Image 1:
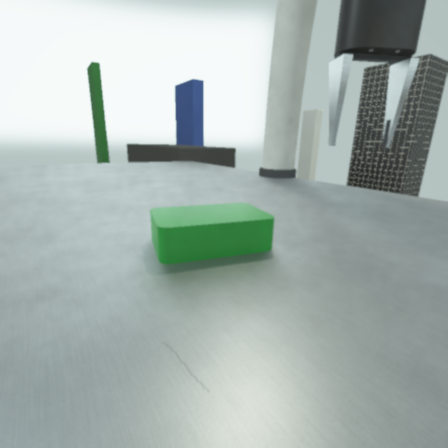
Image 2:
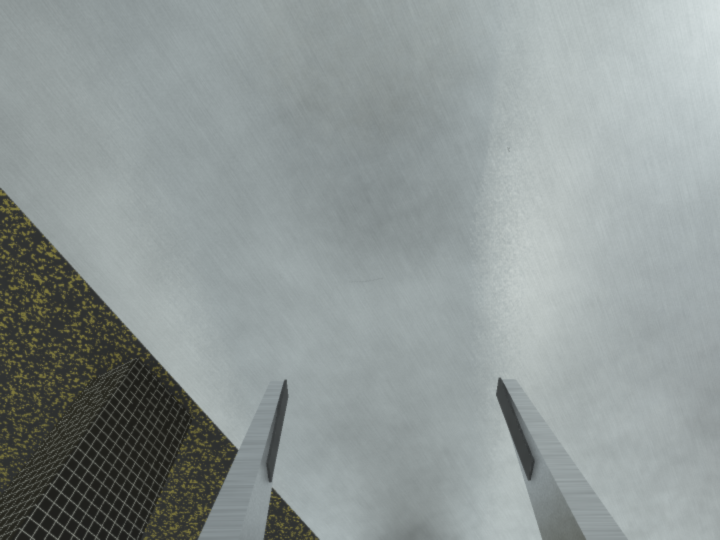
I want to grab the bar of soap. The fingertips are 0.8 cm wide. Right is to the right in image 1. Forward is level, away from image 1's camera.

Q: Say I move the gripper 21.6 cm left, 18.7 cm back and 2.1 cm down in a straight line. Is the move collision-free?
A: Yes.
